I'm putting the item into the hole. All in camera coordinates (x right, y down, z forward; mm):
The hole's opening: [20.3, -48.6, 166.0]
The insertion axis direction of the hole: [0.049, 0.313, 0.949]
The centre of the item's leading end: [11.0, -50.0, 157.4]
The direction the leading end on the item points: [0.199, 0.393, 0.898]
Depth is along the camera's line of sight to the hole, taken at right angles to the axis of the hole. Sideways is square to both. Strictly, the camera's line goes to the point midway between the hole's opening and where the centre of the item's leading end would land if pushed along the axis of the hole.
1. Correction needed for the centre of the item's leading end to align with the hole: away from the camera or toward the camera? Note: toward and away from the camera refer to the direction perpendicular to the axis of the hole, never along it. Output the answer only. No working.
Away
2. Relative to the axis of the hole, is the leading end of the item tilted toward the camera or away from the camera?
Toward
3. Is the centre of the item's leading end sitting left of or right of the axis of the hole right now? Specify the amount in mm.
8.7 mm left
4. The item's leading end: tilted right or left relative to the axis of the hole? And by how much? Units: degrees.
9° right
